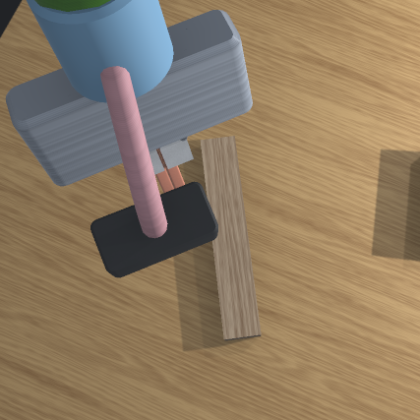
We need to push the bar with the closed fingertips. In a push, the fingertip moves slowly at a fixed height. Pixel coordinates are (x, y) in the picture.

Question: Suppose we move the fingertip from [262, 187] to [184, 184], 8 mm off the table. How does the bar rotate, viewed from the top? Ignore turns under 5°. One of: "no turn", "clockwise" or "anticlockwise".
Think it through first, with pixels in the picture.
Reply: In the picture, it goes mostly left.
The center of mass is at [230, 235].
The push's line passes above the center of mass.
Pushing left, above the center of mass, turns it counterclockwise.
Answer: anticlockwise
